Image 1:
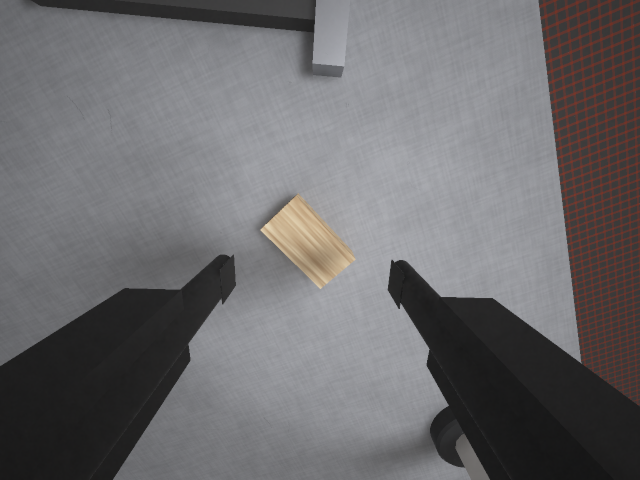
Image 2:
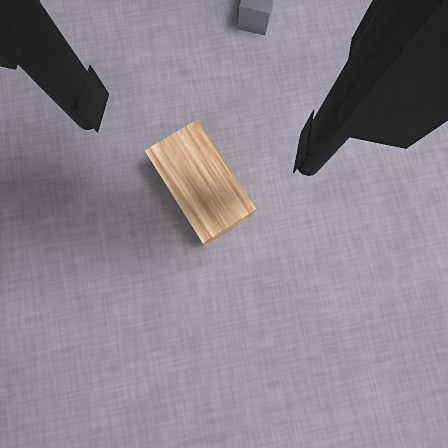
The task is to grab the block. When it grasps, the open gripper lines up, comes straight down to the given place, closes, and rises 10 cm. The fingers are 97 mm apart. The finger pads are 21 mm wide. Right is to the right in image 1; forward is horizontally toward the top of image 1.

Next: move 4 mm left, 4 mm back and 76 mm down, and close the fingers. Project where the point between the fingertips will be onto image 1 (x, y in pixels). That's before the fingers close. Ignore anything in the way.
[309, 243]

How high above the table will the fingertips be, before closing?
19 mm

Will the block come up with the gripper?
Yes

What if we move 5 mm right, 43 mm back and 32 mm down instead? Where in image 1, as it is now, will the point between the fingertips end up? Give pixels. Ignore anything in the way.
[320, 306]

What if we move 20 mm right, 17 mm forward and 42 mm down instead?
[338, 230]

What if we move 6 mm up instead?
[312, 276]

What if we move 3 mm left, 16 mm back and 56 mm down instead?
[310, 264]
